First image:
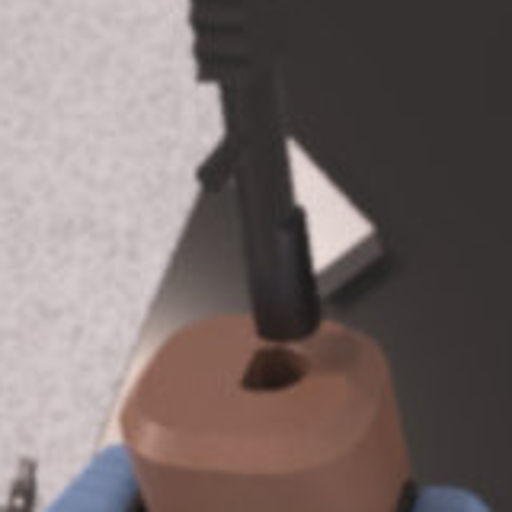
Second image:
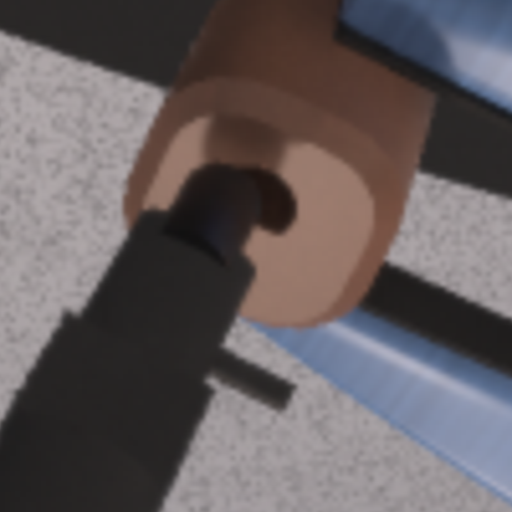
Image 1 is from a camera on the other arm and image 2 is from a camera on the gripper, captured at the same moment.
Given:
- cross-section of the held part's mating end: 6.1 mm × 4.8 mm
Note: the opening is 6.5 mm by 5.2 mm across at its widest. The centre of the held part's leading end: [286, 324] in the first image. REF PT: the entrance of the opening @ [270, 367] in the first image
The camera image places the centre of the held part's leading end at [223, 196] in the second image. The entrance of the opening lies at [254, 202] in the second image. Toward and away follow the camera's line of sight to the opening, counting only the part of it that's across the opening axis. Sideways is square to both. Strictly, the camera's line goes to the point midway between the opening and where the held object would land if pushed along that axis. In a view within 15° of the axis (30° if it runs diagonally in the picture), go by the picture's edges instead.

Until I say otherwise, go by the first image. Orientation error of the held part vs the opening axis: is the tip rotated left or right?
left
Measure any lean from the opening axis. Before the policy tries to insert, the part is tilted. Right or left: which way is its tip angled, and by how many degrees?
Left, 2.4 degrees
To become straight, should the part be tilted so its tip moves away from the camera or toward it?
It should be tilted so its tip moves away from the camera.
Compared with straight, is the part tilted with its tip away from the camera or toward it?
It's tilted with its tip toward the camera.
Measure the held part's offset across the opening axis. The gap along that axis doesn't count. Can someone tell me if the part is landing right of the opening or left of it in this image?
It's landing right of it.
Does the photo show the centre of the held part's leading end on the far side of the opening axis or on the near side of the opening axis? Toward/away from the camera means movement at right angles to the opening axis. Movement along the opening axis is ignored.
far side
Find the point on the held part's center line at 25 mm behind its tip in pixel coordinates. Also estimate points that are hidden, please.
[244, 31]
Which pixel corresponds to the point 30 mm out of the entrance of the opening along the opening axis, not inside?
[200, 18]
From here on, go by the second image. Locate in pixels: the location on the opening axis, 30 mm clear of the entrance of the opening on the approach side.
[153, 457]
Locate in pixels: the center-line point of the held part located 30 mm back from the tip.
[95, 437]
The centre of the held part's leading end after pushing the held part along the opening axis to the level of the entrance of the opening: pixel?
[232, 176]
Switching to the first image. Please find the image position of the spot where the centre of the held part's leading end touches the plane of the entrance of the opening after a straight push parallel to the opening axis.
[292, 352]
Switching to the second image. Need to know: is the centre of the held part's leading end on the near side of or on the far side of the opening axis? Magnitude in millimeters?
near side, 1.4 mm
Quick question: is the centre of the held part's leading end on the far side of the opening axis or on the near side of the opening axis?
near side
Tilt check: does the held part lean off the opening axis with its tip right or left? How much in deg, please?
right, 2.7°
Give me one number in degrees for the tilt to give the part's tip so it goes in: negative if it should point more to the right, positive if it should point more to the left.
+2.7°
